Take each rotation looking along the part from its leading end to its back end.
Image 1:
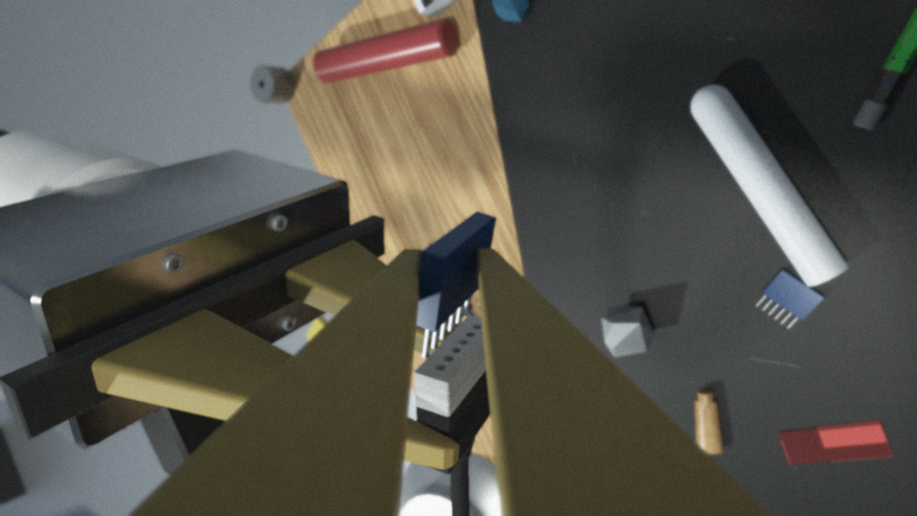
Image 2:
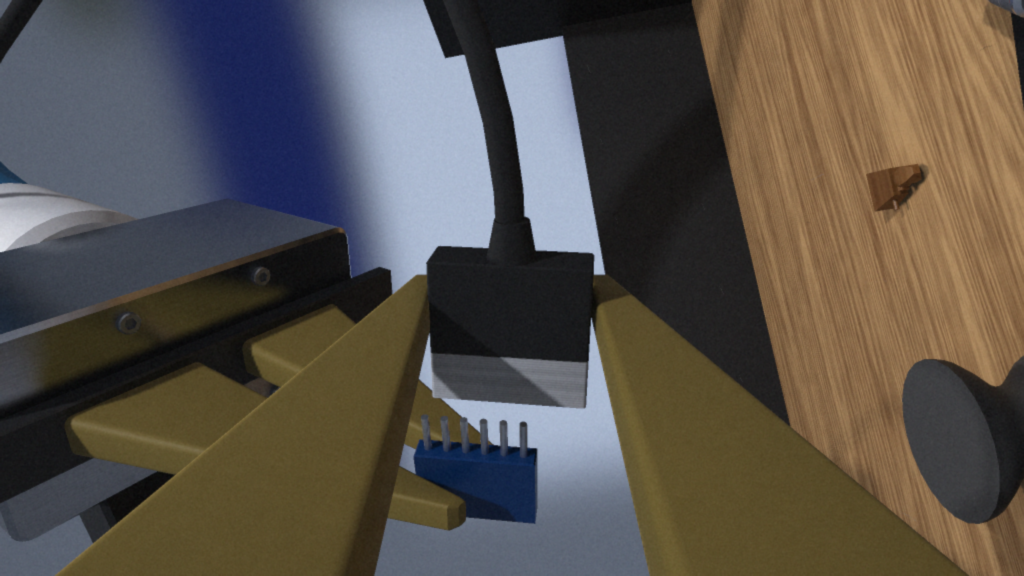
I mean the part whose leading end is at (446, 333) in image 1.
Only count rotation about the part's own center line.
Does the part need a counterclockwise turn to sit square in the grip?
No
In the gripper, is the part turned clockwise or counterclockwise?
Counterclockwise
